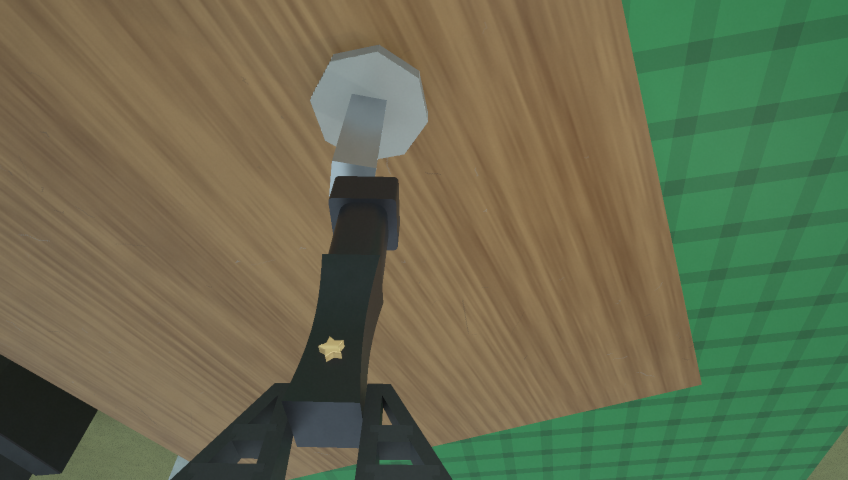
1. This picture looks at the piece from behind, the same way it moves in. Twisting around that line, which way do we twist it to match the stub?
Clockwise.
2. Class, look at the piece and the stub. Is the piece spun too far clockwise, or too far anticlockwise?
anticlockwise
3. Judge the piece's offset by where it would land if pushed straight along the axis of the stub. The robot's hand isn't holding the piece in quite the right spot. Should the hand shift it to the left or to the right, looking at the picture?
It should shift it to the left.
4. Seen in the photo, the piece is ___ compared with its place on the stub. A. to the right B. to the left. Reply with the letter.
A
